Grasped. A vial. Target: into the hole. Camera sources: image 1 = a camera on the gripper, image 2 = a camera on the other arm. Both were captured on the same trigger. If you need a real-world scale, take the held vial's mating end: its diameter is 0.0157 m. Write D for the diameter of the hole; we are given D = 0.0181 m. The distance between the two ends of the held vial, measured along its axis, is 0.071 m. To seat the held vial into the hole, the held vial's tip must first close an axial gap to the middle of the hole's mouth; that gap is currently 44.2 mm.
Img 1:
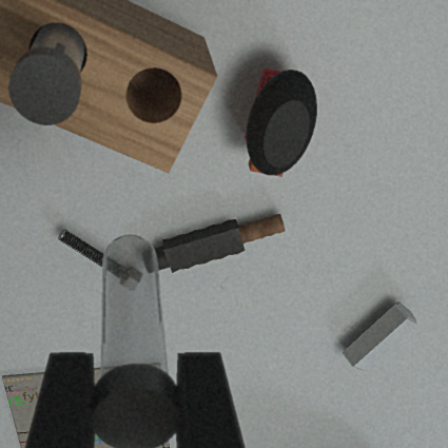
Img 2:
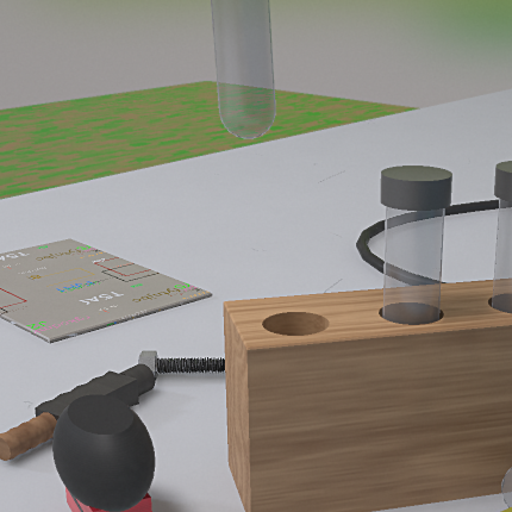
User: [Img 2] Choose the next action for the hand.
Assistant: Swing the vial's rear end 3° to the right, pivoting on its tip. Shift the vial 12 mm to the right and 30 mm toward the viewer. Then guide it straight in.
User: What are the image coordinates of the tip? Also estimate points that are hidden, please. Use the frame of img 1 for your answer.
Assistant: (129, 247)
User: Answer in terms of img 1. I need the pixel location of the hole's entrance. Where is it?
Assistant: (153, 96)
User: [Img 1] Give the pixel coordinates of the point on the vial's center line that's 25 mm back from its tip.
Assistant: (131, 296)
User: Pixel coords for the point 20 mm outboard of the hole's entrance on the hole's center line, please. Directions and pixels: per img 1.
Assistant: (155, 116)
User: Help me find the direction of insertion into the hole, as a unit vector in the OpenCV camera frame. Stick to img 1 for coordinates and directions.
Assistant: [-0.03, -0.55, 0.84]
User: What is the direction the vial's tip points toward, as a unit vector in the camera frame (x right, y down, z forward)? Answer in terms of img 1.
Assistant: [-0.06, -0.58, 0.81]
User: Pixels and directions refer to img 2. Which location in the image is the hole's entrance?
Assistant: (295, 323)
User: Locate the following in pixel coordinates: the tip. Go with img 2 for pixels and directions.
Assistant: (249, 137)
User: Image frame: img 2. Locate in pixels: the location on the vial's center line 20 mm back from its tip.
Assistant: (244, 64)
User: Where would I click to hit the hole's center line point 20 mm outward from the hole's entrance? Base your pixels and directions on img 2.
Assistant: (295, 252)
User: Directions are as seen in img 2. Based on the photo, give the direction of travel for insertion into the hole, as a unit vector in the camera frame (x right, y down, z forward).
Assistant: [-0.01, 0.93, 0.36]
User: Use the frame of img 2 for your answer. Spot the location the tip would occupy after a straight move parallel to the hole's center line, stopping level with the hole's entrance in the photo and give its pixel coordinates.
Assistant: (252, 287)
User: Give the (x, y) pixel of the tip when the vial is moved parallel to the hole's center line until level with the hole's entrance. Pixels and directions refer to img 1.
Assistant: (130, 185)
